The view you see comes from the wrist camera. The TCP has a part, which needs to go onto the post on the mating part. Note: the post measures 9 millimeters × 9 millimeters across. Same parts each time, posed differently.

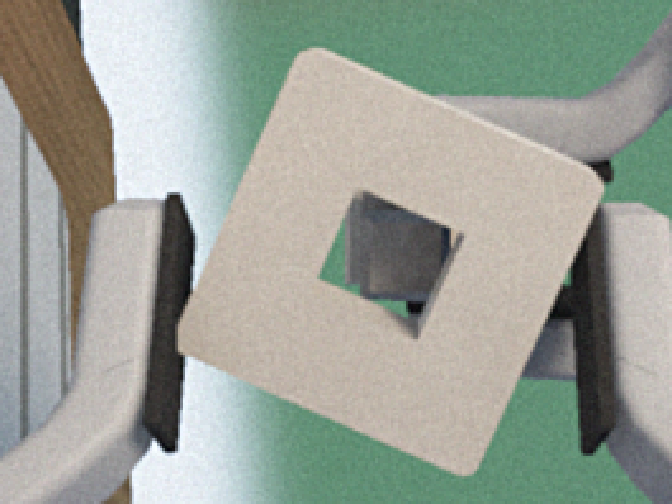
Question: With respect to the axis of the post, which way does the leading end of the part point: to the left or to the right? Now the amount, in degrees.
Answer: Right, 2 degrees
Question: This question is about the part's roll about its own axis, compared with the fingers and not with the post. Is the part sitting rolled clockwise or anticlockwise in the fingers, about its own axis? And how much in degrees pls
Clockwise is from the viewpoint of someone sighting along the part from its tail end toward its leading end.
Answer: Clockwise, 23 degrees
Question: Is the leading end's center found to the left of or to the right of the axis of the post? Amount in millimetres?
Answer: Left, 1.6 mm
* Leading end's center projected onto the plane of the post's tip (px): (389,248)
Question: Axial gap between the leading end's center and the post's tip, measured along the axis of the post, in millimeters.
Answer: Unclear from nearly end-on: about 0 to 3 mm. A side view would settle it.

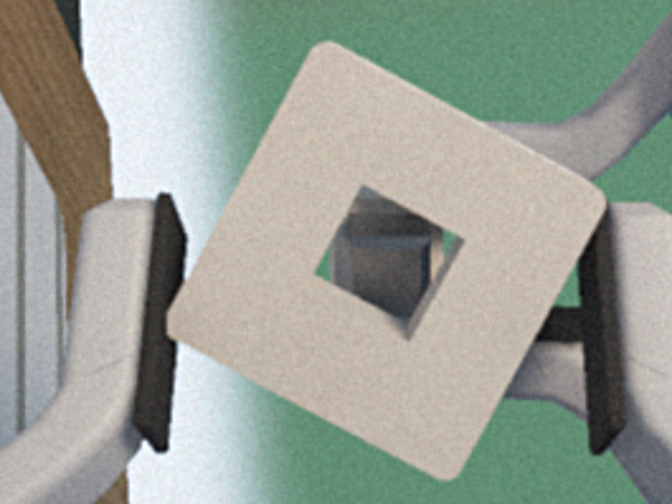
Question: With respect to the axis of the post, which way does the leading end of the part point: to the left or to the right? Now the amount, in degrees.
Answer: 0 degrees
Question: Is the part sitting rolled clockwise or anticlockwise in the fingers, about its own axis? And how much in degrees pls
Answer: Clockwise, 28 degrees
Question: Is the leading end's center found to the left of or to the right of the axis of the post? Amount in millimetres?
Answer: Left, 0.1 mm
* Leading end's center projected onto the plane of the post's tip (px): (385,242)
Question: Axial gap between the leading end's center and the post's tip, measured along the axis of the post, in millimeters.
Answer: Unclear from nearly end-on: about 0 to 6 mm. A side view would settle it.

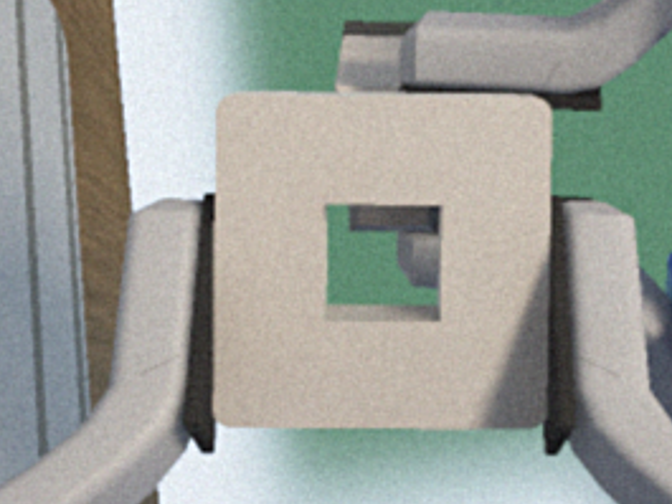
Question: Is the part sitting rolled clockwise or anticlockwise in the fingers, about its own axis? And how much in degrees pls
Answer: 0 degrees
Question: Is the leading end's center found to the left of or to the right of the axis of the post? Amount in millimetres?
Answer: Left, 1.1 mm
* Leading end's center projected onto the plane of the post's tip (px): (382,236)
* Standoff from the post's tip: 3.9 mm

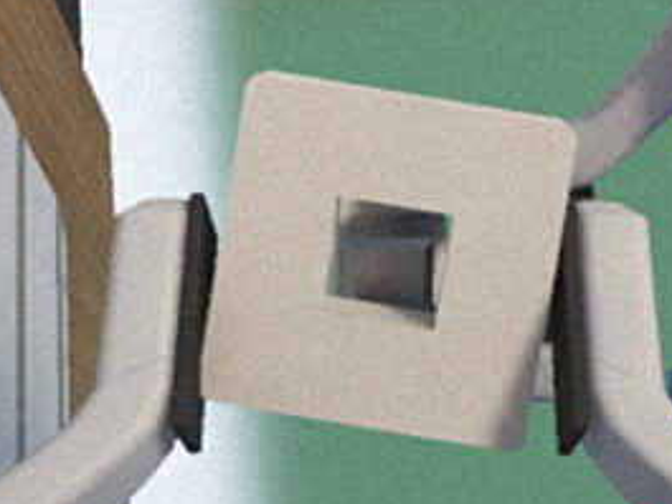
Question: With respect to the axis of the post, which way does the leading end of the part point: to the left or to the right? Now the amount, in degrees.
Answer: Right, 2 degrees
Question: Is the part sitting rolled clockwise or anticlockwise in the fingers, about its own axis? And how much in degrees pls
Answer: Clockwise, 9 degrees
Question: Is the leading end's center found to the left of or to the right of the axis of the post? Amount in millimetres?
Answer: Left, 0.1 mm
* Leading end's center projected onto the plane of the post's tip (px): (389,244)
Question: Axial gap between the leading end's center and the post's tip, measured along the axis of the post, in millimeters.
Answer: Unclear from nearly end-on: about 0 to 5 mm. A side view would settle it.

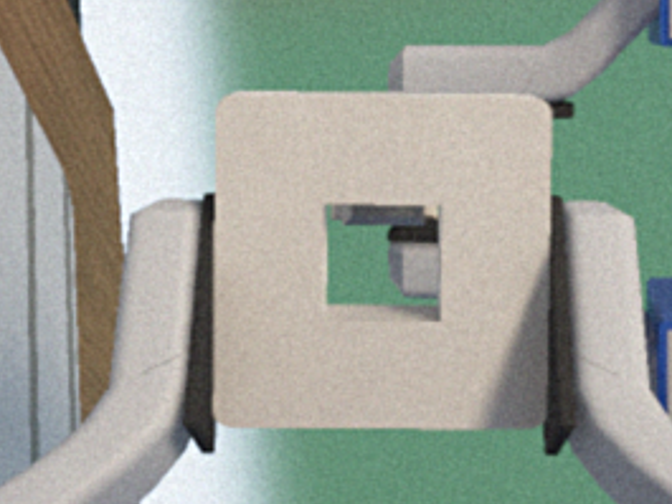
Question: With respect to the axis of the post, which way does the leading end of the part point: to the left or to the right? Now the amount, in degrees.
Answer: 0 degrees
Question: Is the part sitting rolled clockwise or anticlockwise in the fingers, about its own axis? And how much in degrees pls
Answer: 0 degrees
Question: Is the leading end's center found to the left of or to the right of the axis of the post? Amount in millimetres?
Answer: Left, 0.1 mm
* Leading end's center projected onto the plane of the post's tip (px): (382,227)
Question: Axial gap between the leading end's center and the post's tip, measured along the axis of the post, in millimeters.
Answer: Unclear from nearly end-on: about 1 to 16 mm. A side view would settle it.

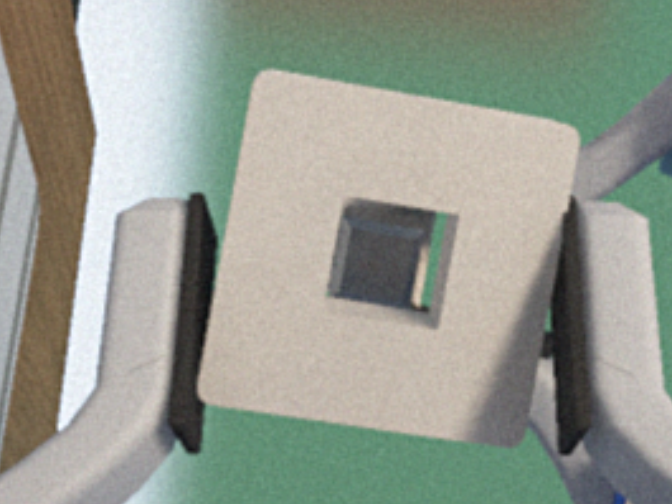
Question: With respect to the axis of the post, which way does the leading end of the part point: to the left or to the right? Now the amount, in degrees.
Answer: Left, 4 degrees
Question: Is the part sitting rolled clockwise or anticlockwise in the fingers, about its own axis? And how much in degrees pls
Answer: Clockwise, 10 degrees
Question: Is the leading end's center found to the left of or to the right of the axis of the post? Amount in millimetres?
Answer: Right, 0.7 mm
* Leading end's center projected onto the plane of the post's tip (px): (383,235)
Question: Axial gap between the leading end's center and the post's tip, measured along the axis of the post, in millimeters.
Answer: Unclear from nearly end-on: about 0 to 15 mm. A side view would settle it.

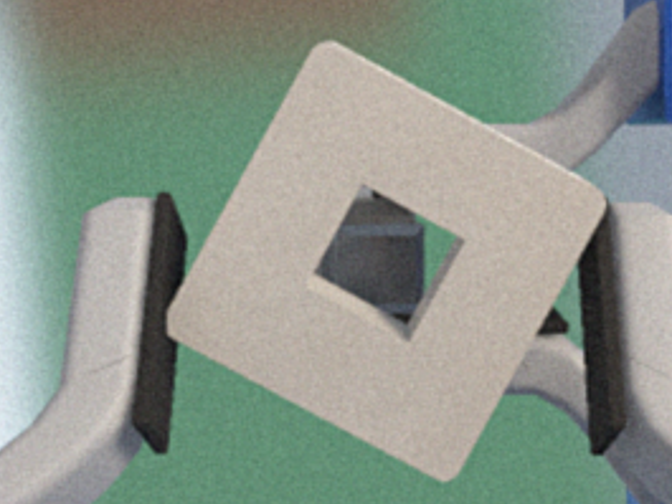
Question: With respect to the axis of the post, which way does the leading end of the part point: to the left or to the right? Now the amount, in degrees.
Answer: Right, 8 degrees
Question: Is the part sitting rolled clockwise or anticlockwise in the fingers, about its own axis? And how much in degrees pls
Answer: Clockwise, 28 degrees
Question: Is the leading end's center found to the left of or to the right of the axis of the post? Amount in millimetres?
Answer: Left, 0.3 mm
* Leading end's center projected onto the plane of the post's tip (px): (379,246)
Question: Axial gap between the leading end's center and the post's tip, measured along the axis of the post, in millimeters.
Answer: Unclear from nearly end-on: about 0 to 6 mm. A side view would settle it.

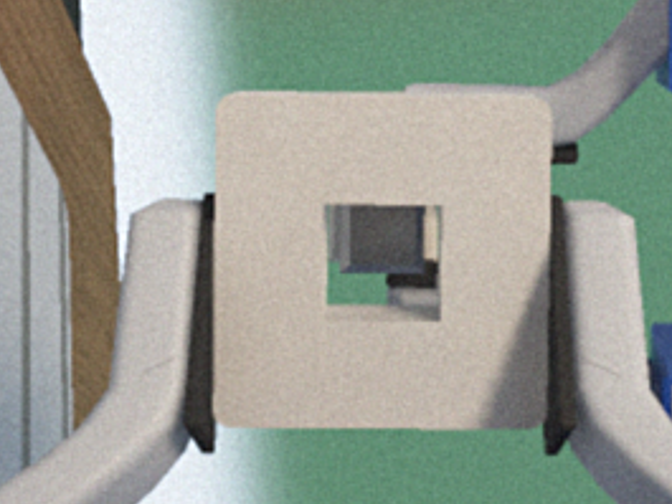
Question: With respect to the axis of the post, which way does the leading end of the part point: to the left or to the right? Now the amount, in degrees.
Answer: 0 degrees
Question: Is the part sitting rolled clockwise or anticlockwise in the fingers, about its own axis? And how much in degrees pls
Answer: 0 degrees
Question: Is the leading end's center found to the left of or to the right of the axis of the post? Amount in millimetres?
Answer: 0.0 mm
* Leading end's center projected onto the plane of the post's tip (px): (382,232)
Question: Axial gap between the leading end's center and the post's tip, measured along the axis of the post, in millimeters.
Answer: Unclear from nearly end-on: about 0 to 12 mm. A side view would settle it.
